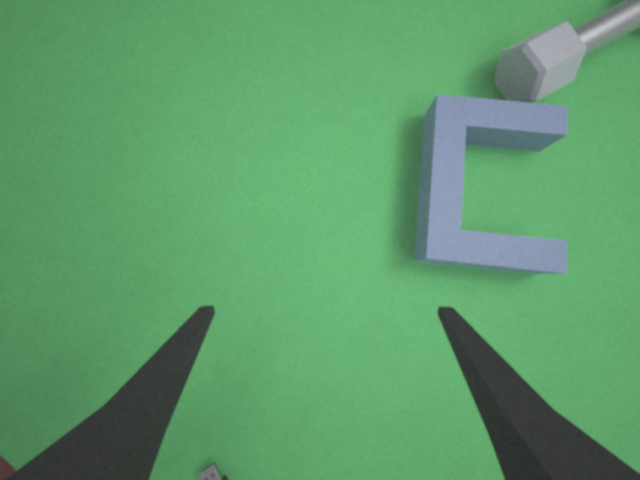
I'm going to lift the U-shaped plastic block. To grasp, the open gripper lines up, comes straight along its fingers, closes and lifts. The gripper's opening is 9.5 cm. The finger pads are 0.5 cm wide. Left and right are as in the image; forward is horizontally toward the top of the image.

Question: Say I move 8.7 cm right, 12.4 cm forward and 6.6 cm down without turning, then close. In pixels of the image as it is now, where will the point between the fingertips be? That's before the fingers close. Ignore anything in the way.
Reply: (450, 116)

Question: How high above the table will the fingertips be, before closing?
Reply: 4.2 cm

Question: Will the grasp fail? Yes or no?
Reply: Yes
